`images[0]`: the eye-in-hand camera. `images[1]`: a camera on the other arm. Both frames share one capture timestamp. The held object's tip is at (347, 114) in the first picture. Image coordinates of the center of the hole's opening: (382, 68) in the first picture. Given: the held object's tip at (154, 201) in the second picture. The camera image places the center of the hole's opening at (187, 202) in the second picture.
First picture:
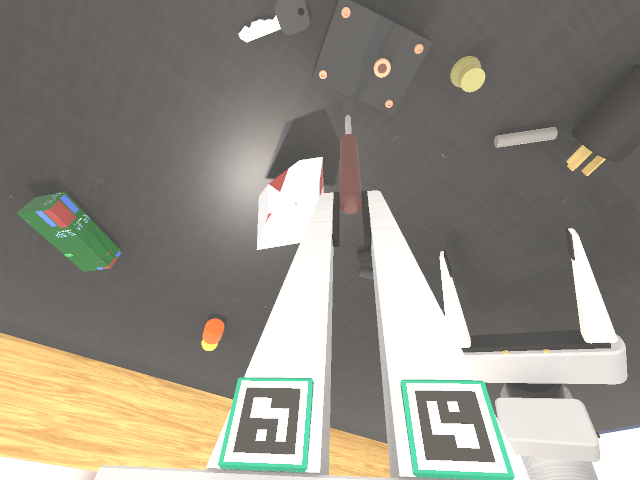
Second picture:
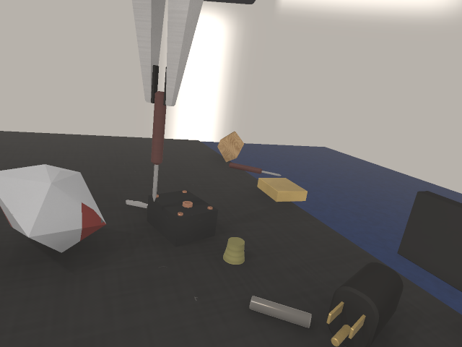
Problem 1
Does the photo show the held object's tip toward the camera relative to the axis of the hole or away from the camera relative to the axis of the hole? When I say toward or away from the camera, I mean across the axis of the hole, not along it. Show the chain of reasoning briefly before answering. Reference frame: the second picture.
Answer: The second picture: tip at (154, 201), hole at (187, 202)
The first picture: tip at (347, 114), hole at (382, 68)
Let g be the gap along the axis, d the offset away from the second picture's camera, and s the offset to the right in the second picture
s ≈ -29.8 mm
In the second picture it looks -1.2 mm out along the axis: 0.92 g + 0.39 d + 0.02 s = -1.2
In the first picture it looks 15.6 mm out along the axis: 0.29 g - 0.94 d - 0.19 s = 15.6
Solving: g = 3.4 mm, d = -9.5 mm
Answer: Toward

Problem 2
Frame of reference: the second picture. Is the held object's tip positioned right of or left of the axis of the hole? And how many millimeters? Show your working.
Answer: Tip at (154, 201), hole at (187, 202)
Gap along the axis ≈ 3.4 mm
Pushed straight in, it lands at (153, 205)
Its miss has a component of 33.6 px left
Scale that way ≈ 1.12 px/mm
Offset = 33.6 / 1.12 = 30.0 mm
Answer: 30.0 mm left

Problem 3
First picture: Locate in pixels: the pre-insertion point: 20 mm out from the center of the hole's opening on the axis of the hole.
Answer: (385, 80)

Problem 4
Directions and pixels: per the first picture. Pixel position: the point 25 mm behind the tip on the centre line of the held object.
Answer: (348, 132)

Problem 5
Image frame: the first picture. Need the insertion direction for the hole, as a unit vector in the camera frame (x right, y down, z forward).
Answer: [0.05, -0.70, 0.72]

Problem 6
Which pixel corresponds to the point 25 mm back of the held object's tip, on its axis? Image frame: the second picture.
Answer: (155, 174)

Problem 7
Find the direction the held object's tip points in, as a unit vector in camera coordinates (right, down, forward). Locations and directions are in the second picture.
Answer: [-0.13, 0.95, 0.28]

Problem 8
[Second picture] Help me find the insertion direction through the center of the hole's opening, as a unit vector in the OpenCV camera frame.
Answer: [-0.13, 0.95, 0.28]

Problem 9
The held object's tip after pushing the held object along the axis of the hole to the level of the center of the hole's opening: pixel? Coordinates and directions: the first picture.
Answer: (347, 112)
